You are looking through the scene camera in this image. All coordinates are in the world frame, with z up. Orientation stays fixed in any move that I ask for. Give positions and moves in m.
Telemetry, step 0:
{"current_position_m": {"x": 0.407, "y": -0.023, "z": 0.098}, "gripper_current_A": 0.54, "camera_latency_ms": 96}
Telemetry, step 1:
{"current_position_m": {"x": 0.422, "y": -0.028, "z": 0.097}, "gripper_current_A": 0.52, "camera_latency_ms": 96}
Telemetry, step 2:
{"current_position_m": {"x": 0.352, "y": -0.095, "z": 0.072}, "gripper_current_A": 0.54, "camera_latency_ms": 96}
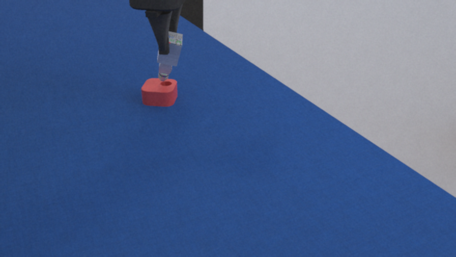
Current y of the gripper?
-0.095 m
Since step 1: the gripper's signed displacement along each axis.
{"x": -0.070, "y": -0.067, "z": -0.025}
